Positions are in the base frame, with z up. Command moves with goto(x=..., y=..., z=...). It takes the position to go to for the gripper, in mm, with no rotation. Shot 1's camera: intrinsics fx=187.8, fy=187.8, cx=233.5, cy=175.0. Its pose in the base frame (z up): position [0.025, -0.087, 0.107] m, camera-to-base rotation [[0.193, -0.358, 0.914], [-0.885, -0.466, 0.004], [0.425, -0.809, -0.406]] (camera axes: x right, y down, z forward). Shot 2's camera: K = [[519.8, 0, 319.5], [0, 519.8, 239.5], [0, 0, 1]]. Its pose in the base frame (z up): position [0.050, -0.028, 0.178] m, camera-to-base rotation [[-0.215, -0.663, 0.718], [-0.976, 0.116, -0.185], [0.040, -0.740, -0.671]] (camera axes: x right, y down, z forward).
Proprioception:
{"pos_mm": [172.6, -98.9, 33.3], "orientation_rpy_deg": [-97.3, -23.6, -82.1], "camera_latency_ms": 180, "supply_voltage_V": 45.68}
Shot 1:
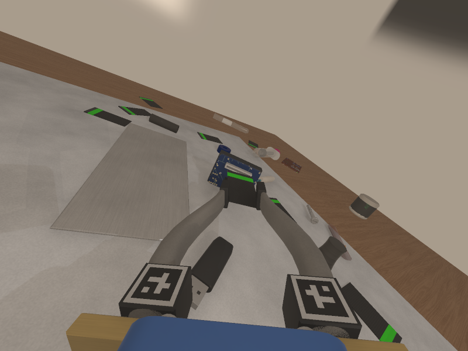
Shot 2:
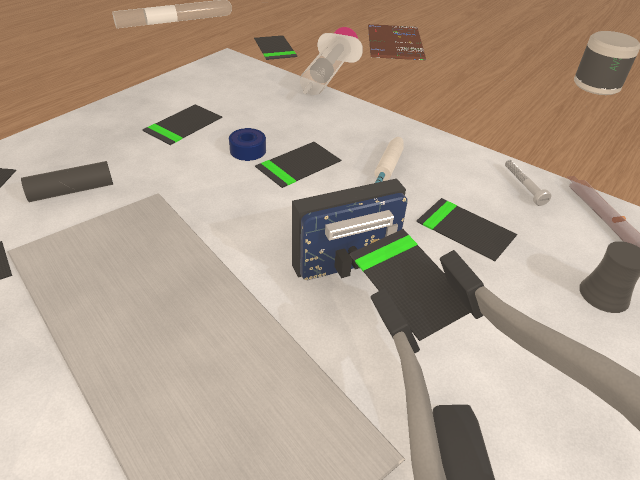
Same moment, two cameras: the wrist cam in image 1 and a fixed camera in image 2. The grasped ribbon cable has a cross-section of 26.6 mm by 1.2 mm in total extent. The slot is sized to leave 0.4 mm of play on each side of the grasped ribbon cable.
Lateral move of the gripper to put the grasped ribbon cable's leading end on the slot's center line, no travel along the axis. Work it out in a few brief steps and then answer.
Now at [172.6, -98.9, 33.3]
Move by [0.0, 0.0, -3.9]
x: 172.6 + 0.0 = 172.6
y: -98.9 + 0.0 = -98.9
z: 33.3 - 3.9 = 29.4
Answer: goto(x=172.6, y=-98.9, z=29.4)
